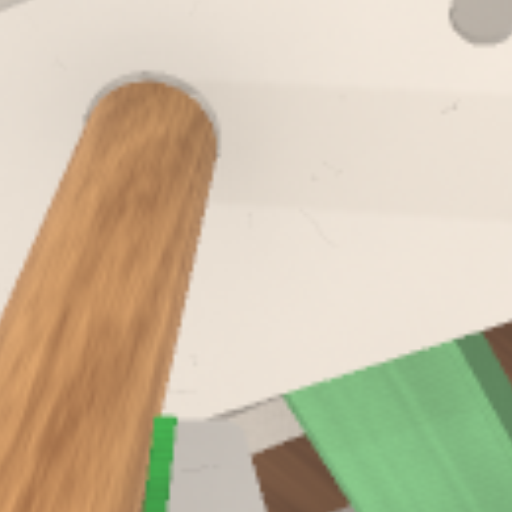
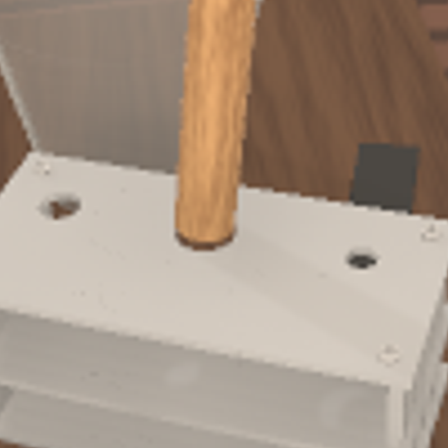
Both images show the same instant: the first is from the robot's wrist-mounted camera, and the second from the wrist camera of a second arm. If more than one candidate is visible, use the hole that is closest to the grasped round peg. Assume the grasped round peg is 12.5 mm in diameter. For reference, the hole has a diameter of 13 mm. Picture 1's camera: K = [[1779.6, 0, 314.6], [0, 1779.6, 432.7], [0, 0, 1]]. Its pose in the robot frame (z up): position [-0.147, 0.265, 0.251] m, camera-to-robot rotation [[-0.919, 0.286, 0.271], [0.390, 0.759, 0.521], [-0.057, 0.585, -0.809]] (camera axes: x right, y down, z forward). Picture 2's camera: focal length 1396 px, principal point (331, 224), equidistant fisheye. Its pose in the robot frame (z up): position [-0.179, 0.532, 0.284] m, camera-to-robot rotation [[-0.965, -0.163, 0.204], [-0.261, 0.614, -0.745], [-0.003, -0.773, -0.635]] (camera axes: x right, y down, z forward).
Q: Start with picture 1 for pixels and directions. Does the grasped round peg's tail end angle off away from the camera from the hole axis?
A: No
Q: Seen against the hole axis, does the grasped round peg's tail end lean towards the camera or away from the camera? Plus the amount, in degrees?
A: Towards, 9 deg
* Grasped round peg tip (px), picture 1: (150, 146)
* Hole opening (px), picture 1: (152, 135)
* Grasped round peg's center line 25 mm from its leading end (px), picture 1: (118, 245)
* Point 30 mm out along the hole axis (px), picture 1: (103, 303)
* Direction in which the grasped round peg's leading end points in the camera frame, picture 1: [0.02, -0.46, 0.89]
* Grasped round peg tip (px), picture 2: (204, 224)
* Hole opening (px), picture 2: (205, 230)
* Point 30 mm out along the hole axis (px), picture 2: (196, 111)
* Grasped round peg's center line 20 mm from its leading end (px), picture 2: (211, 141)
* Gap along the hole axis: 1.9 mm
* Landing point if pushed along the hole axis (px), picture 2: (205, 231)
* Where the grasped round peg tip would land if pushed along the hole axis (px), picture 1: (152, 137)
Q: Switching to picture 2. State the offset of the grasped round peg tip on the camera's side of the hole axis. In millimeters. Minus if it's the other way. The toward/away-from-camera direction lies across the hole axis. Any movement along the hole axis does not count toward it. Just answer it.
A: 0.2
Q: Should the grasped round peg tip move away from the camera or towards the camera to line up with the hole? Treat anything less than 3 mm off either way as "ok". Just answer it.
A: ok
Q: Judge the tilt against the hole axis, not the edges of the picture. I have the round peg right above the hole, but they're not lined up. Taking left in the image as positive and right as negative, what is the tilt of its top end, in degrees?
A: -7°
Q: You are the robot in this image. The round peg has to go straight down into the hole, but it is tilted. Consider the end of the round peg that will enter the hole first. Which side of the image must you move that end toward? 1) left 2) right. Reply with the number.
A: 2
